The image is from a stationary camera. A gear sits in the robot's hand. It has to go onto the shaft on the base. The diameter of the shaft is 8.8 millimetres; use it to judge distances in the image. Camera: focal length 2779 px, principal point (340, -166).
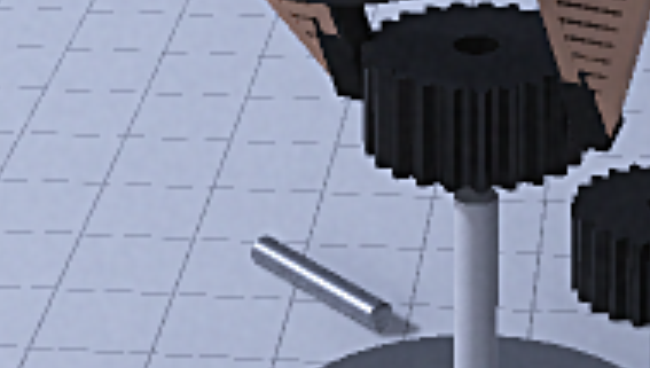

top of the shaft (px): (475, 195)
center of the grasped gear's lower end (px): (476, 143)
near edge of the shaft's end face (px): (475, 205)
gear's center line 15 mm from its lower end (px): (476, 72)
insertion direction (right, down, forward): [0.01, 0.95, 0.33]
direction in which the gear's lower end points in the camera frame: [0.02, 0.94, 0.33]
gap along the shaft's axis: 11.2 mm
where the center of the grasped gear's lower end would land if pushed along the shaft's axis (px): (476, 195)

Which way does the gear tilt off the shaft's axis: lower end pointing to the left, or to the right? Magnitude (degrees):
0°

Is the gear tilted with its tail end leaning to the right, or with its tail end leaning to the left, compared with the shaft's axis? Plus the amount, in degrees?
0°
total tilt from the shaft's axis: 0°
